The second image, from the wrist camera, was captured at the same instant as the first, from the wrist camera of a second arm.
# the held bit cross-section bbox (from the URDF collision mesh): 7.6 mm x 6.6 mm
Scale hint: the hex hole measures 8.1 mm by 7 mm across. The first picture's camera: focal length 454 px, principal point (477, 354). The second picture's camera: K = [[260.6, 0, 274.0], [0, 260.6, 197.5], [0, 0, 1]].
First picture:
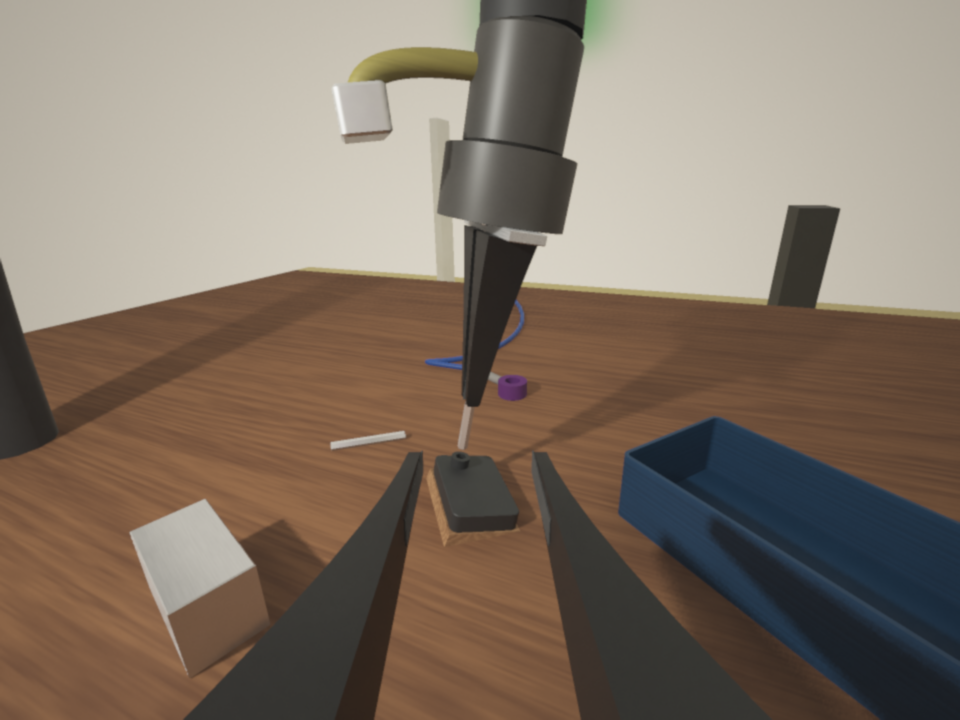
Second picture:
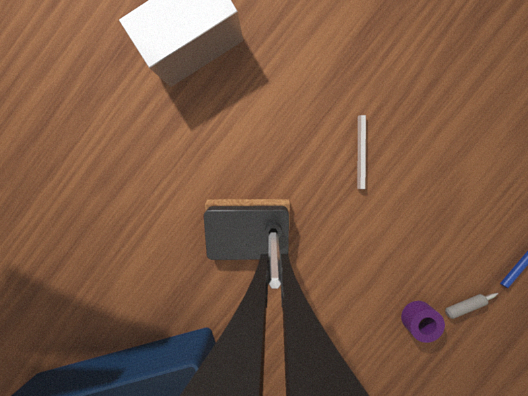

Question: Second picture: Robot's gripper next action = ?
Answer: It's lined up and straight, so slide it straight in.

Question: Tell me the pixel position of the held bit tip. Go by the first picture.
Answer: (462, 447)

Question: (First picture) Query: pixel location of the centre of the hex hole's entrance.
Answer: (460, 456)

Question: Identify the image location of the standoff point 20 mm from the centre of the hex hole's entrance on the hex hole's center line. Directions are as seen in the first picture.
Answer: (465, 432)

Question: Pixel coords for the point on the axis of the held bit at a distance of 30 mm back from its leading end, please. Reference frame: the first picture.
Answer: (468, 411)

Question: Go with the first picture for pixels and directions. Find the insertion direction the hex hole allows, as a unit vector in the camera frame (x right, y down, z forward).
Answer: [-0.16, 0.94, 0.31]

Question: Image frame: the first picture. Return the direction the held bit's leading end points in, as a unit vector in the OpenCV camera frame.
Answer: [-0.16, 0.94, 0.30]

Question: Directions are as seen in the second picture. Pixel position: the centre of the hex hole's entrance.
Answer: (273, 232)

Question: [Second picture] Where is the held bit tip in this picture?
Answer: (273, 236)

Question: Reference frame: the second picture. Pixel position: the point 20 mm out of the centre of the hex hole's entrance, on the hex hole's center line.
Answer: (273, 243)

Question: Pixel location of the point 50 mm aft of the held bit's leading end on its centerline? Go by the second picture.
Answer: (274, 270)

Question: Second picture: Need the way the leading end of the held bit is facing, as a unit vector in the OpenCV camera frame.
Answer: [-0.02, -0.27, 0.96]

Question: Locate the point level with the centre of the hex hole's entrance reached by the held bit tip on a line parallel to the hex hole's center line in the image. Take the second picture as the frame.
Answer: (273, 232)

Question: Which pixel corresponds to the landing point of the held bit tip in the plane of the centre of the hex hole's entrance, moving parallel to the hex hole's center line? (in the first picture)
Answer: (460, 456)
